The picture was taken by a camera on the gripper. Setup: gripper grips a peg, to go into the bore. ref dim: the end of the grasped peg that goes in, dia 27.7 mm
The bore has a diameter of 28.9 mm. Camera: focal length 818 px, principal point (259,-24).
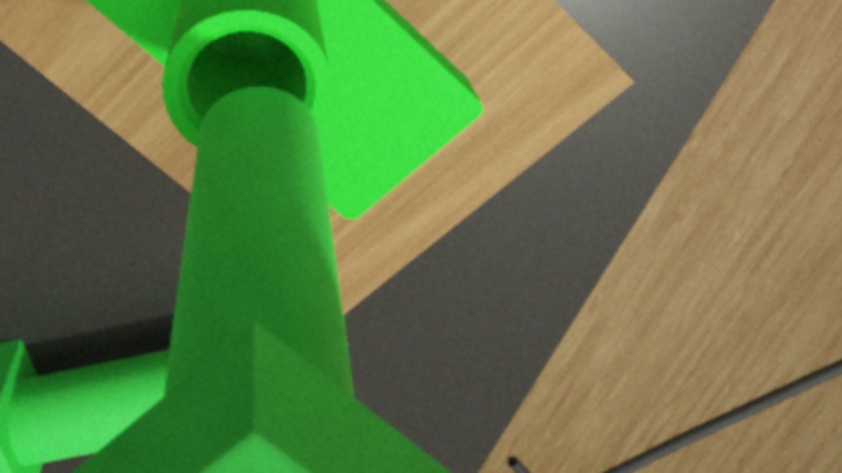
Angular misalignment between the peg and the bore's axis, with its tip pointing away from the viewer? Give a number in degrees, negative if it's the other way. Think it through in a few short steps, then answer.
Tip at (259,136)
50 mm back along its center line: (258,286)
If it were straight, that would be at (258,286)
The difference has a component of 0.0 px toward the viewer
At about 4.69 px/mm, that's 0.0 / 4.69 = 0.0 mm
Its rear end leans asin(0.0 / 50) = 0° that way
Answer: 0
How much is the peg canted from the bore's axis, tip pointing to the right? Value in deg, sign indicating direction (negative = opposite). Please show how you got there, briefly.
Tip at (259,136)
50 mm back along its center line: (258,286)
If it were straight, that would be at (258,286)
The difference has a component of 0.0 px to the left
At about 5.77 px/mm, that's 0.0 / 5.77 = 0.0 mm
Its rear end leans asin(0.0 / 50) = 0° that way
Answer: 0
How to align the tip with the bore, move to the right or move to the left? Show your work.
Tip at (259,136), bore at (246,89)
Gap along the axis ≈ 9.1 mm
Pushed straight in, it lands at (259,116)
Its miss has a component of 12.5 px to the right
Scale that way ≈ 4.17 px/mm
Offset = 12.5 / 4.17 = 3.0 mm
Answer: left
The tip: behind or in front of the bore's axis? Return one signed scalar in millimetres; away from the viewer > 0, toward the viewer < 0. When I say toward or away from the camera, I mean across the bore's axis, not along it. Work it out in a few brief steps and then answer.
Tip at (259,136), bore at (246,89)
Gap along the axis ≈ 9.1 mm
Pushed straight in, it lands at (259,116)
Its miss has a component of 26.9 px away from the viewer
Scale that way ≈ 3.7 px/mm
Offset = 26.9 / 3.7 = 7.3 mm
Answer: +7.3
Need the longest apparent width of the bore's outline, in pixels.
121
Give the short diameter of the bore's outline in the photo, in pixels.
107
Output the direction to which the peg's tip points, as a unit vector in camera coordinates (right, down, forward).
[0.00, -0.34, 0.94]
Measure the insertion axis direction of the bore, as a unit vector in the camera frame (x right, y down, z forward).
[0.00, -0.34, 0.94]
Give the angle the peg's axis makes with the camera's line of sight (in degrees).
31
